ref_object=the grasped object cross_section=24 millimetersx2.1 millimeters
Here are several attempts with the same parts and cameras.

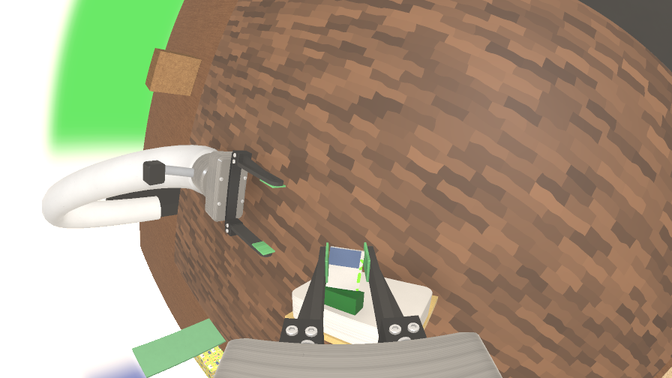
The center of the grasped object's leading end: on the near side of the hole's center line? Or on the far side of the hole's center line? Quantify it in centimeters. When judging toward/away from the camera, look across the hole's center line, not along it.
0.11 cm to the near side

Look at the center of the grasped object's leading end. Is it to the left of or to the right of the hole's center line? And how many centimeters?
0.17 cm right

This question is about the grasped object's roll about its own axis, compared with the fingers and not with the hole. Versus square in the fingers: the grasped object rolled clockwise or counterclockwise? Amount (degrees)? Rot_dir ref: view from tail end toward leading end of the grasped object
7 deg clockwise

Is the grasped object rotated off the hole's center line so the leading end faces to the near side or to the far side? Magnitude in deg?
2 deg to the far side

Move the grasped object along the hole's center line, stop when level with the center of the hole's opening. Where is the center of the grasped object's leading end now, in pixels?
[342, 290]

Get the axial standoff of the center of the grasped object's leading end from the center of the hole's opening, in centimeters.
0.16

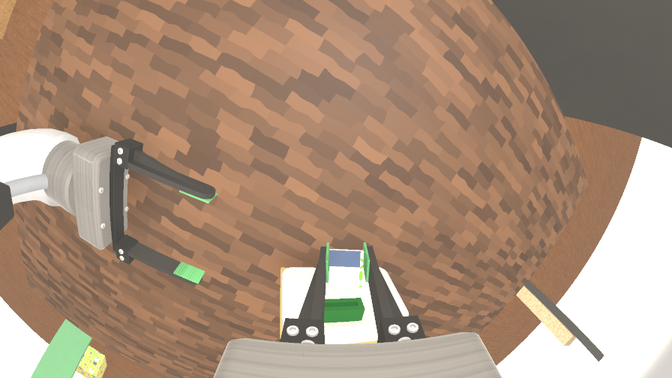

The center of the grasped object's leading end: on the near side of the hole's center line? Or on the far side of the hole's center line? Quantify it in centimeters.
0.92 cm to the far side

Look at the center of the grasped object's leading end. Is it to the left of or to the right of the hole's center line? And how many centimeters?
0.09 cm right

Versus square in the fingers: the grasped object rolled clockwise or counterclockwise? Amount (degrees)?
5 deg clockwise

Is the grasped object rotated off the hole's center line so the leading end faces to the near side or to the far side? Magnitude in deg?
2 deg to the near side

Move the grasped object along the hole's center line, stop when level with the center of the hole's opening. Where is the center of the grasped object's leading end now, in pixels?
[343, 296]

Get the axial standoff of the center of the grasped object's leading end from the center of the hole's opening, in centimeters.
1.10

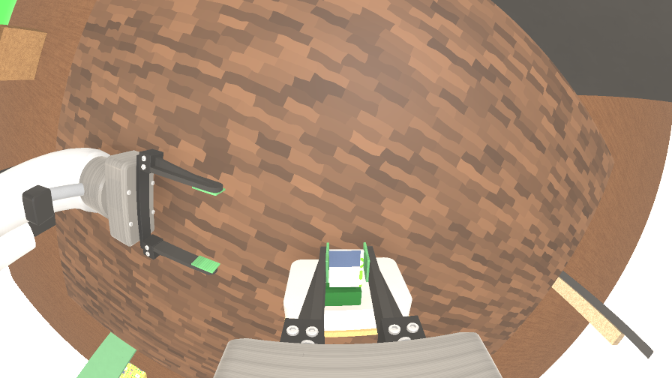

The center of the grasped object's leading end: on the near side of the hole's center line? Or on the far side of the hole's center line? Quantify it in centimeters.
0.18 cm to the near side

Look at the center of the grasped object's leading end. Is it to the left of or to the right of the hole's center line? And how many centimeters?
0.56 cm right

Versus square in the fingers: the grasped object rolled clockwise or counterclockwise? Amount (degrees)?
0 deg

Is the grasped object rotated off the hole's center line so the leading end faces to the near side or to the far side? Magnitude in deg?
0 deg

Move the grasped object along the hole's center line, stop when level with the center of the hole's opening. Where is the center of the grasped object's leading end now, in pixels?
[345, 288]

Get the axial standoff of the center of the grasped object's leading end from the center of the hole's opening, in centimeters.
0.25

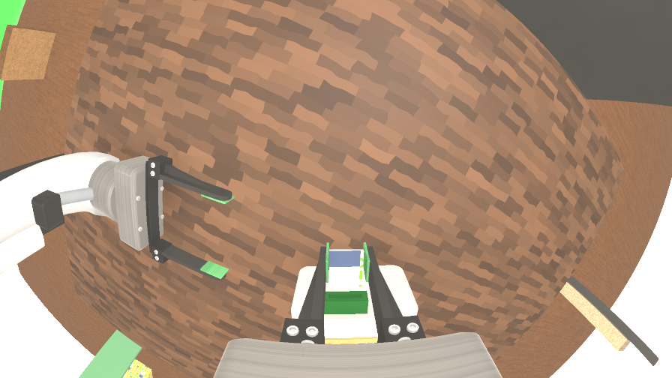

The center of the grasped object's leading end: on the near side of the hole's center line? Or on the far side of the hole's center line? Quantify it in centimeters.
0.00 cm

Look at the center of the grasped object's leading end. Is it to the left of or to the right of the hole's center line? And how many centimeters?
0.00 cm

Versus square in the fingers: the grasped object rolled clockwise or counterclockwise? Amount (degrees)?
0 deg

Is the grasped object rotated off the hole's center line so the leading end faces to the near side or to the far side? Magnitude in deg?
0 deg

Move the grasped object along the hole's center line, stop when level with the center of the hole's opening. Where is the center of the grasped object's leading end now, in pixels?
[345, 296]

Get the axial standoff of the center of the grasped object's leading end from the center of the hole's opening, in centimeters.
0.99

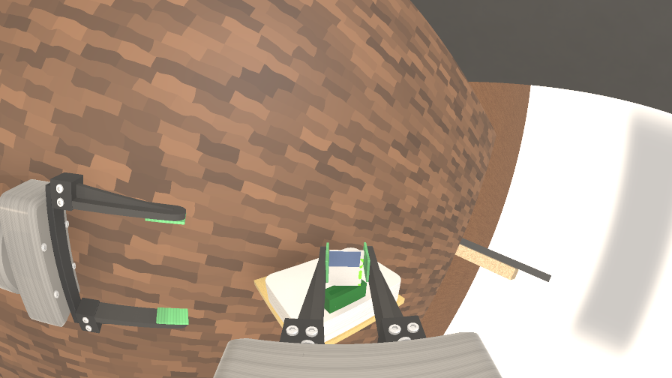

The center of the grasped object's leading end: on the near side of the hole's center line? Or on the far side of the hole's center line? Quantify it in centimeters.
0.23 cm to the far side

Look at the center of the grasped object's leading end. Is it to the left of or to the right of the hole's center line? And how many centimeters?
0.04 cm right

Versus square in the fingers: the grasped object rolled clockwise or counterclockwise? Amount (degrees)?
0 deg

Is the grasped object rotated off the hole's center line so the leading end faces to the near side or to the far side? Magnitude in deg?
3 deg to the far side

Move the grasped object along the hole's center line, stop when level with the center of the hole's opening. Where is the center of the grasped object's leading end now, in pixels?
[344, 285]

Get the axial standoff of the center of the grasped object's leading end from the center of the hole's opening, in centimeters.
0.04

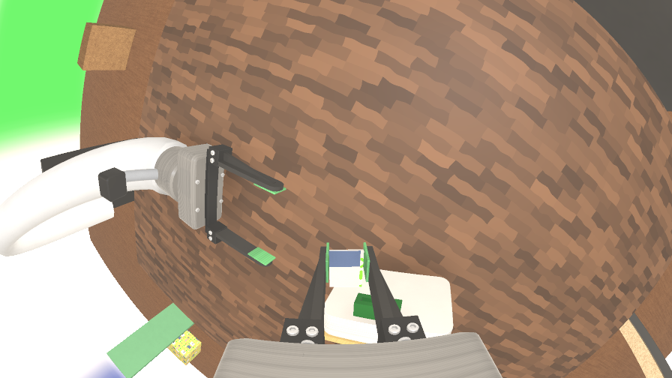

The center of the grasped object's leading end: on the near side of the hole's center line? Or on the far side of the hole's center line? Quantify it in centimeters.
0.71 cm to the far side

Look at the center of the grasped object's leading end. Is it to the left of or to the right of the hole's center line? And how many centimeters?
2.53 cm left

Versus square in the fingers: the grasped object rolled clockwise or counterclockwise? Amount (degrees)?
0 deg

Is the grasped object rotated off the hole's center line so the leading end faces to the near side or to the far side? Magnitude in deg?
0 deg

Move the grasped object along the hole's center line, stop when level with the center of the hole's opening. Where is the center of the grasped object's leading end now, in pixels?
[345, 293]

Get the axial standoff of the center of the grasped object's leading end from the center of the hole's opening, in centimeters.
0.76

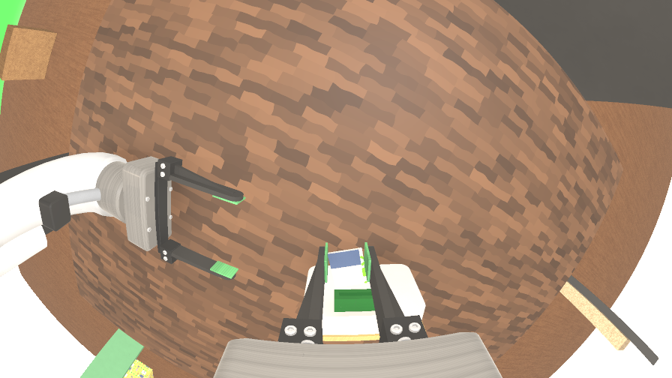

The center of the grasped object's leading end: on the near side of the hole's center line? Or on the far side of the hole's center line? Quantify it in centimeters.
0.35 cm to the near side

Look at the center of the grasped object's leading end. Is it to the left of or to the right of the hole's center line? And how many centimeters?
0.38 cm left

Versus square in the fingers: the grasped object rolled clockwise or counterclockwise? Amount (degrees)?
0 deg

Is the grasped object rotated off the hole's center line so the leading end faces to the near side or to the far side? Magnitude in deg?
5 deg to the far side

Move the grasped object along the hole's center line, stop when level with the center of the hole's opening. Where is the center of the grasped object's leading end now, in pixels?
[350, 296]

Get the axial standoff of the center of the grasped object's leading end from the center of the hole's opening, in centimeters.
1.23
